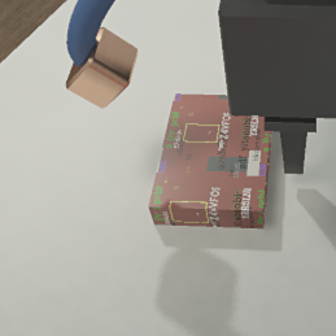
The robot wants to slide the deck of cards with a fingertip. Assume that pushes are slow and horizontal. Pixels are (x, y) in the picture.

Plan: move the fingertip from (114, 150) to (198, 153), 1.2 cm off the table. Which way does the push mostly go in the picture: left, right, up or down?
right

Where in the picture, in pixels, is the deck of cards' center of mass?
(216, 157)

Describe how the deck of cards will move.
It slides along with almost no turn.
